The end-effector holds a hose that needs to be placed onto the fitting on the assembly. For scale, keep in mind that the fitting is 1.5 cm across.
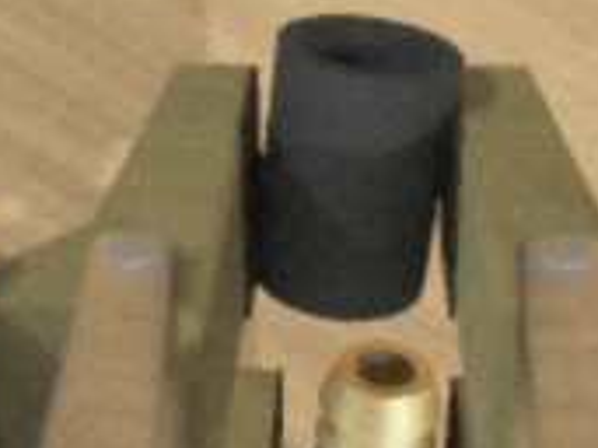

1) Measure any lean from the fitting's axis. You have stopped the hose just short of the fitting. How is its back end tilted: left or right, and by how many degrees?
Right, 2°
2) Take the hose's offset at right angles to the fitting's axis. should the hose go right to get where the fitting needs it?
yes
